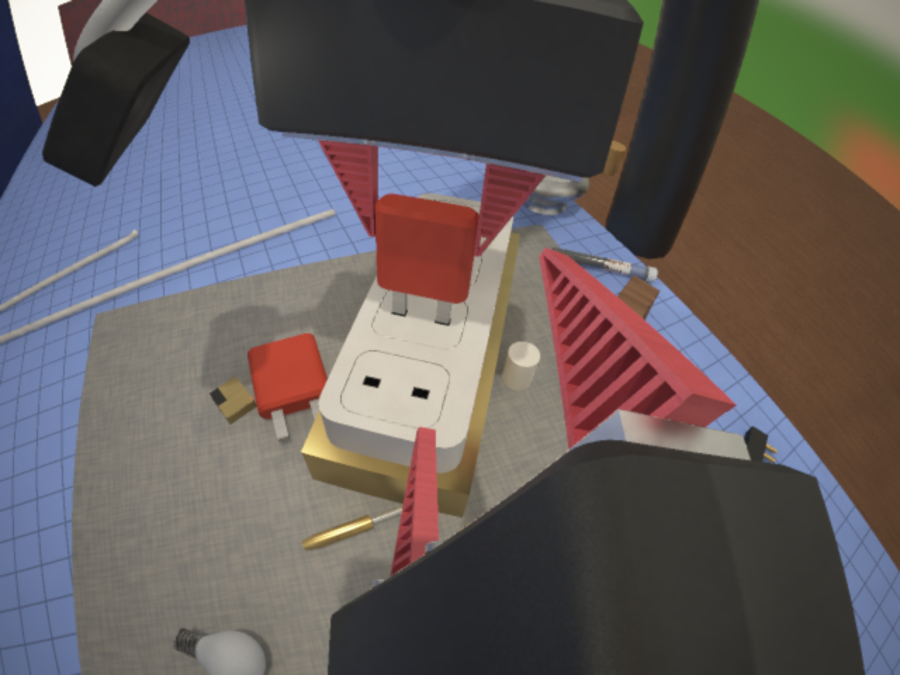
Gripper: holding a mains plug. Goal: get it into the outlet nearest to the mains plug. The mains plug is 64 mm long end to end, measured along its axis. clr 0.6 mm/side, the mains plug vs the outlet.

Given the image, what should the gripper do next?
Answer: It's lined up and straight, so guide it straight in.
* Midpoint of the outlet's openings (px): (421, 316)
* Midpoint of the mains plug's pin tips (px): (421, 315)
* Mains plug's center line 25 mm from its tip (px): (423, 277)
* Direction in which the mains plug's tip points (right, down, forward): [-0.08, 0.65, 0.75]
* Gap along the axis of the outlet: 0.2 mm
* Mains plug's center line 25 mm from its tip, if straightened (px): (422, 277)
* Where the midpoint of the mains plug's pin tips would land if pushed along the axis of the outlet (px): (421, 316)
